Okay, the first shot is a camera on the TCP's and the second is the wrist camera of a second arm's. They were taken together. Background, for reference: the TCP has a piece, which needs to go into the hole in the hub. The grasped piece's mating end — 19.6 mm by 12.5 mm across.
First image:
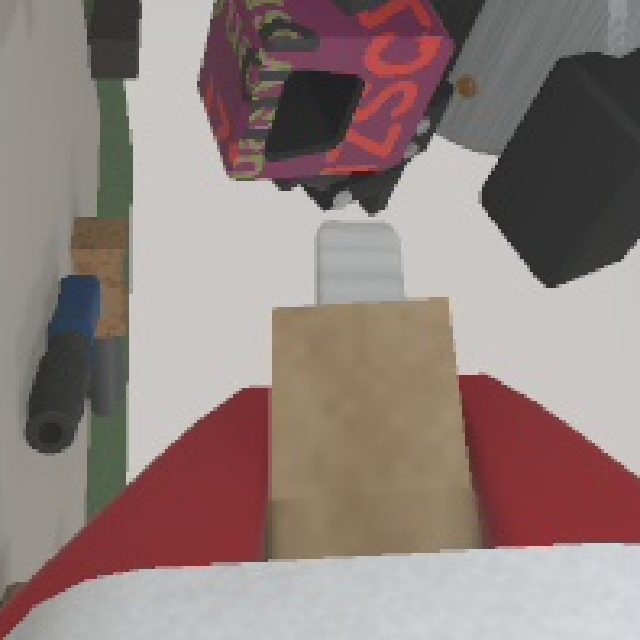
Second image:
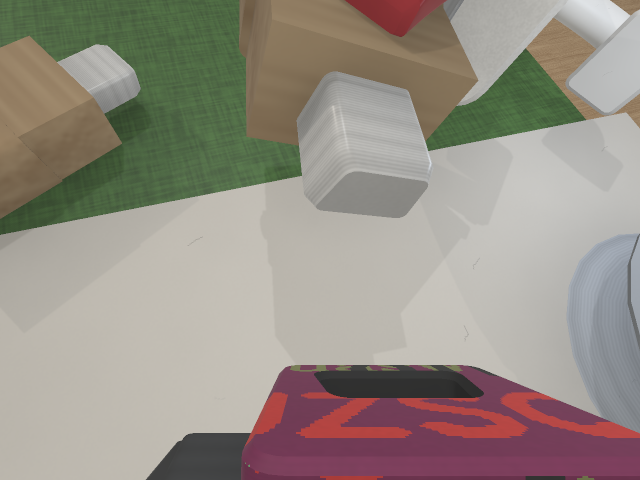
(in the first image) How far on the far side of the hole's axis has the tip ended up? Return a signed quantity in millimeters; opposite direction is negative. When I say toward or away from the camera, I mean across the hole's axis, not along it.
0.9
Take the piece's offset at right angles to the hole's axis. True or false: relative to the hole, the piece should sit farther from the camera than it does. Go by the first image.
False
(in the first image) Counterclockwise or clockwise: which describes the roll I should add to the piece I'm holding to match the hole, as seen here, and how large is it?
Clockwise, 20°.
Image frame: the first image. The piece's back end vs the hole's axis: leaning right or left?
Left
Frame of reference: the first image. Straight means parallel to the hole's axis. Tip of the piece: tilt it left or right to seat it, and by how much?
Left by 17°
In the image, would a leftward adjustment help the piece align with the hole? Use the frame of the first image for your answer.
No
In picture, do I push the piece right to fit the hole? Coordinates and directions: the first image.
Yes
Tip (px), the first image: [358, 247]
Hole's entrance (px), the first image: [314, 116]
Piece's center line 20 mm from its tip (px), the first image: [365, 369]
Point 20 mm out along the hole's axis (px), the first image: [353, 207]
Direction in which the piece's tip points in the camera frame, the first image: [-0.05, -0.81, 0.58]
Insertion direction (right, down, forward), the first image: [-0.33, -0.76, 0.56]
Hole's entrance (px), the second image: [395, 382]
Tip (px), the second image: [375, 197]
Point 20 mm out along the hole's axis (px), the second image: [388, 237]
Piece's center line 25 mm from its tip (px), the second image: [351, 87]
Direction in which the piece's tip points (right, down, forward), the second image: [0.10, 0.89, -0.45]
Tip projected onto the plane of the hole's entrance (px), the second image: [381, 380]
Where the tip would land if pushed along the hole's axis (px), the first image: [306, 123]
